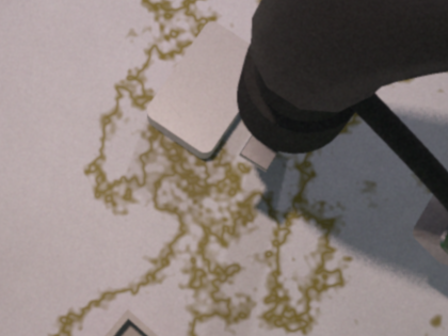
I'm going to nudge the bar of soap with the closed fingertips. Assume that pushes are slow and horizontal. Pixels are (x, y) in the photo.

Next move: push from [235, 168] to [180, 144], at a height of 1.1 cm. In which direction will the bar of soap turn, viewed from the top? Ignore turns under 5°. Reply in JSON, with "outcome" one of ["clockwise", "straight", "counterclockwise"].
{"outcome": "clockwise"}

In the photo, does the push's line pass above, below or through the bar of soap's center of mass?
Below it

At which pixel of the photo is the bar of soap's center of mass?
[208, 90]

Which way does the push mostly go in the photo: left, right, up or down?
left
